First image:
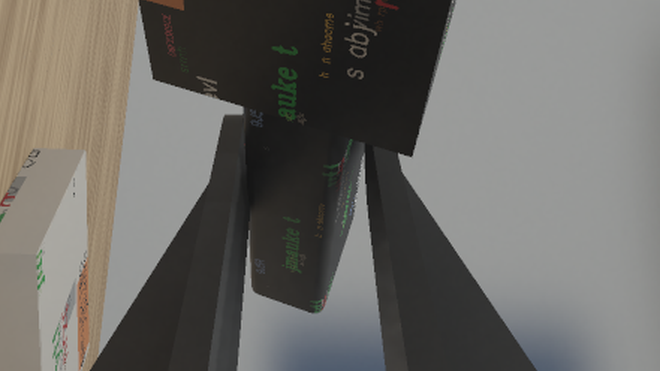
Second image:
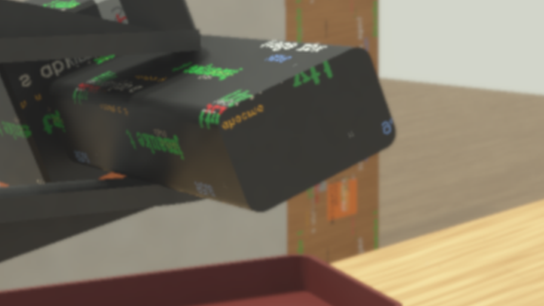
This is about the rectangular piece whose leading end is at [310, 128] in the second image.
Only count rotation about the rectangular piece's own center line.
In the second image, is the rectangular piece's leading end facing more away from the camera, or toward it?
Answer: toward
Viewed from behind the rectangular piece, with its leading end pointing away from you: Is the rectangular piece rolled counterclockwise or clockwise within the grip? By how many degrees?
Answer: 20° clockwise
